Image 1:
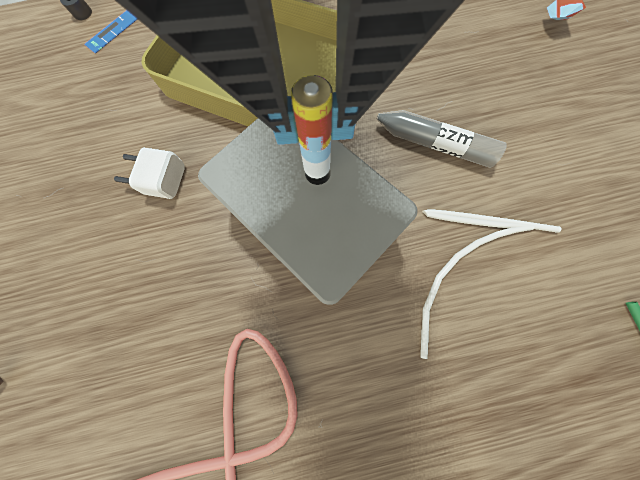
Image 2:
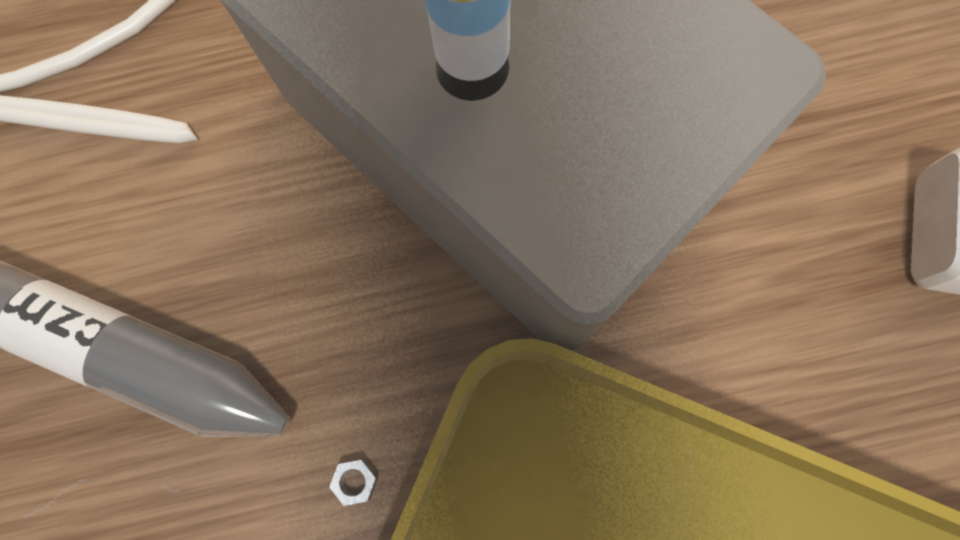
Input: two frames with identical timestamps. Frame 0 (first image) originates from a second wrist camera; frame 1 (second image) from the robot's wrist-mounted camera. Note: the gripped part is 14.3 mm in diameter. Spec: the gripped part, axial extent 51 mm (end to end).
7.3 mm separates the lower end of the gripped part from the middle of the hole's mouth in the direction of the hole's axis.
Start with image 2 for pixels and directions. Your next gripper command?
It's lined up and straight, so guide it straight in.
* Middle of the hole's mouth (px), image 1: (317, 172)
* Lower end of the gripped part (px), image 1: (316, 166)
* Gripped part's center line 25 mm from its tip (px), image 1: (314, 137)
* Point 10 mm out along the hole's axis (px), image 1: (317, 163)
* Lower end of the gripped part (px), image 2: (471, 47)
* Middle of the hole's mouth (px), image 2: (472, 66)
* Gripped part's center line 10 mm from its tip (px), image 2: (469, 16)
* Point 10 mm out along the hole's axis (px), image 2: (470, 39)
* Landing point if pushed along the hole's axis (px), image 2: (473, 66)
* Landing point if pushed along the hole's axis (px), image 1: (317, 173)
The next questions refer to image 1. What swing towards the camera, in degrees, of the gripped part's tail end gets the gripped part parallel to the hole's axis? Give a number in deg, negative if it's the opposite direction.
-0.1
